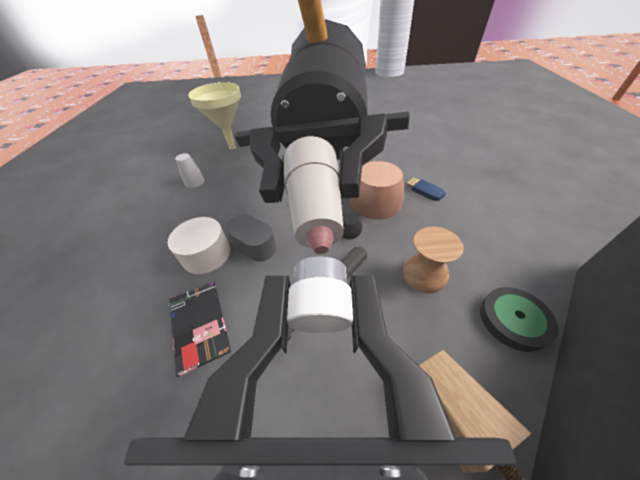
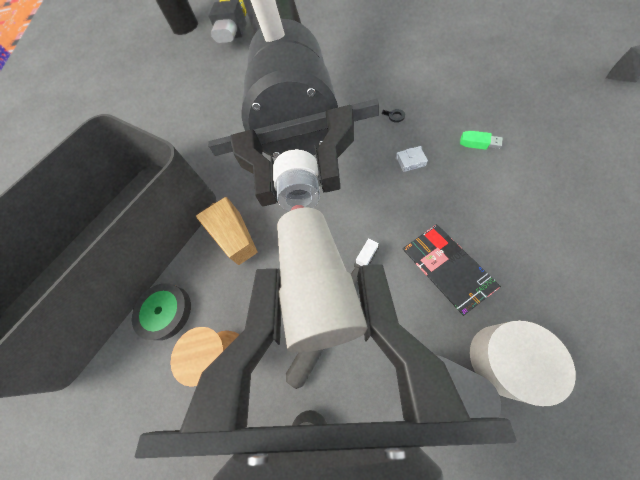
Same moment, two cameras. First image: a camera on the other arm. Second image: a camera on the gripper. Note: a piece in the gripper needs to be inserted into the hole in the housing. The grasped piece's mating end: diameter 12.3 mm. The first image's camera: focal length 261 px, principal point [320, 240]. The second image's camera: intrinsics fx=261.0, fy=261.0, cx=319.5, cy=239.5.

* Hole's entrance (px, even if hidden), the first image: [319, 269]
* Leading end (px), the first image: [321, 250]
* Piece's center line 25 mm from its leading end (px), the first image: [316, 208]
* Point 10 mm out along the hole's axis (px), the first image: [319, 249]
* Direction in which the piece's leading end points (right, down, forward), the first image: [0.10, 0.81, -0.58]
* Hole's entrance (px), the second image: [299, 199]
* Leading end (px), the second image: [297, 209]
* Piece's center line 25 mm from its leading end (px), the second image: [307, 251]
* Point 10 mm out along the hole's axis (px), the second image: [300, 213]
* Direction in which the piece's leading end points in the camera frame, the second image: [-0.22, -0.82, 0.52]
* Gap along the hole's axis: 8.4 mm
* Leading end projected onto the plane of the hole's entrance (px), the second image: [296, 196]
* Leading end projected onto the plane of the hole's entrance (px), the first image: [321, 266]
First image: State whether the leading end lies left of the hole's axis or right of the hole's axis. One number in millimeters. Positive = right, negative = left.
0.6
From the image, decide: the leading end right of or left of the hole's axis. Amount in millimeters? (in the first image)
0.6 mm right
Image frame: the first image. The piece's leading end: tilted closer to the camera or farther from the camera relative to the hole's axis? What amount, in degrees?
2 degrees closer
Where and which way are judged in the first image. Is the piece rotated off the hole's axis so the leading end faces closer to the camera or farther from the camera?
Closer
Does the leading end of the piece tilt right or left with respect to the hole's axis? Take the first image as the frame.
Right
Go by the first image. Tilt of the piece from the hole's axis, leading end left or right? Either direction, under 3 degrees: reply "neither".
Right
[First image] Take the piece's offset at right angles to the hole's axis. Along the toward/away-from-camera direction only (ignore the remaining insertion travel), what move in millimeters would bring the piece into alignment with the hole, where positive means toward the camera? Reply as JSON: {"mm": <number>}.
{"mm": -2.1}
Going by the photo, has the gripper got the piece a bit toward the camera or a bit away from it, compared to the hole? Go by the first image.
A bit toward the camera, 2.1 mm.
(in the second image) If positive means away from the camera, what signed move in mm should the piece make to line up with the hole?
+1.9 mm
